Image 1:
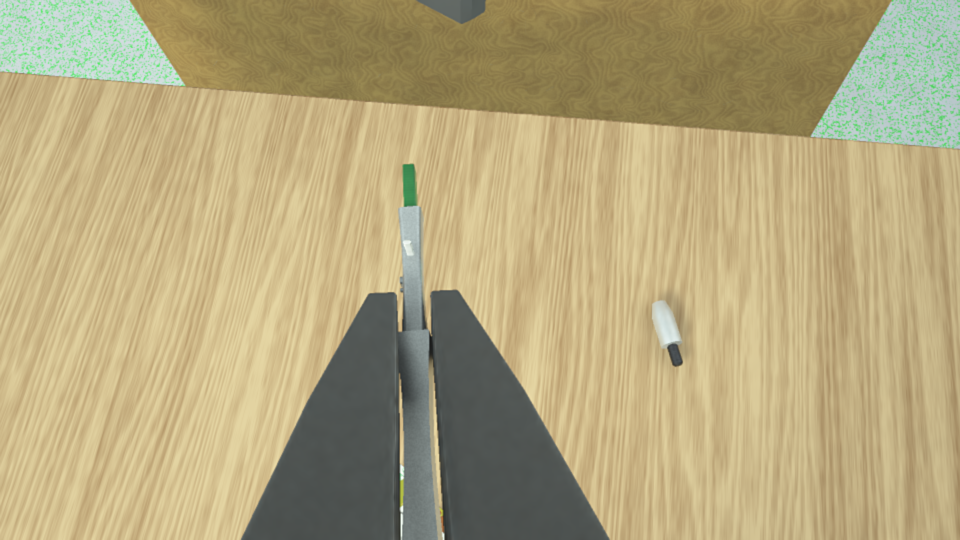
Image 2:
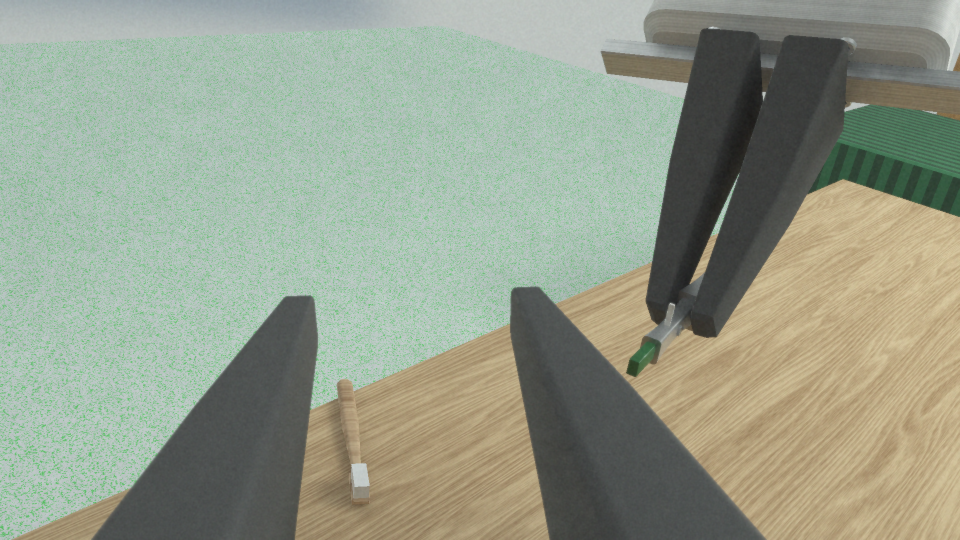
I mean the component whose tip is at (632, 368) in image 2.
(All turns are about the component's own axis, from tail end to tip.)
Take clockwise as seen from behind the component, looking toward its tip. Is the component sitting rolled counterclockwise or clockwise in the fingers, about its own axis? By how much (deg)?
Counterclockwise, 7°
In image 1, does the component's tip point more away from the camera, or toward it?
Away
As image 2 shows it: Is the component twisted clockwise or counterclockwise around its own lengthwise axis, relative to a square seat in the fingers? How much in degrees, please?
Clockwise, 7°
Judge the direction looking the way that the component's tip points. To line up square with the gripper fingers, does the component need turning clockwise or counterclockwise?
Clockwise
